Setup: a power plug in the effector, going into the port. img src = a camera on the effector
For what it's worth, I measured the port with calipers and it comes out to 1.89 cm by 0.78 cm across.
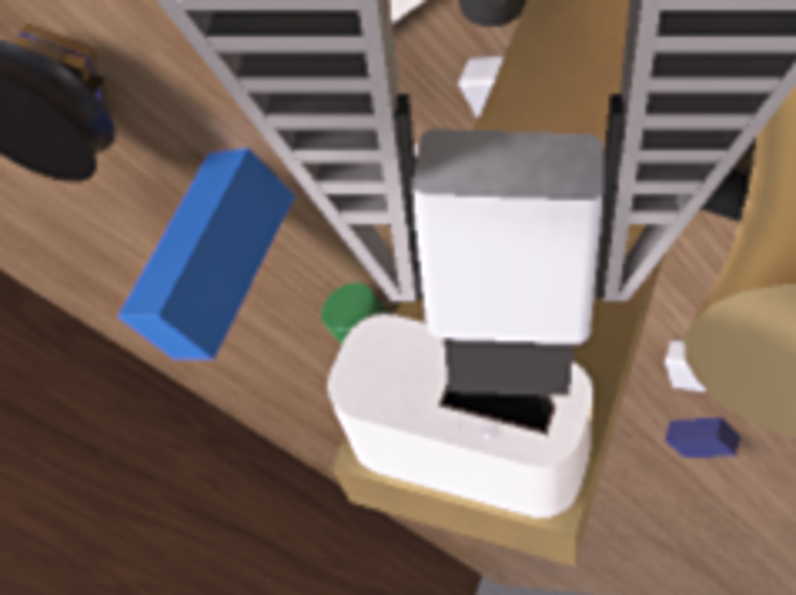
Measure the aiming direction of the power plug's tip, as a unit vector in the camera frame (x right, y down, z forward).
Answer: [0.00, 0.59, 0.81]
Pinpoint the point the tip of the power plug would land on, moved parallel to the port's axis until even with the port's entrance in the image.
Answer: (516, 430)
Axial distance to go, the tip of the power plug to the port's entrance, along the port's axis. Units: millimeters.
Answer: 21 mm
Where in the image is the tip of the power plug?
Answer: (510, 374)
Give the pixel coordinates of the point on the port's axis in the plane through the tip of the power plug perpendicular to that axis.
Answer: (491, 339)
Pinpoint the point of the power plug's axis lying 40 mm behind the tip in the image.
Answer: (509, 188)
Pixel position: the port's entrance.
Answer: (499, 398)
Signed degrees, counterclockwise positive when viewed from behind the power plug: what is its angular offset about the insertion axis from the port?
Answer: +14.6
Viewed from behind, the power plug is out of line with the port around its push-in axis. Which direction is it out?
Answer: Counterclockwise
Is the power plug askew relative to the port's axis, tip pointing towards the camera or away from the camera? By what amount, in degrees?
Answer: Towards, 7.6°
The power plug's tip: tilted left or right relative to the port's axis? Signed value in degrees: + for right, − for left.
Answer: -3.7
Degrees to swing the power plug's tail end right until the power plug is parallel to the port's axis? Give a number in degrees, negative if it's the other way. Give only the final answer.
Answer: -3.7
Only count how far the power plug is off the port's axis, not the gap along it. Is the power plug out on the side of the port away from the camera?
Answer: No
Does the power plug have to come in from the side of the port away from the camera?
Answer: No
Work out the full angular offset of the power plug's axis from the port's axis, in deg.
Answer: 8.5°
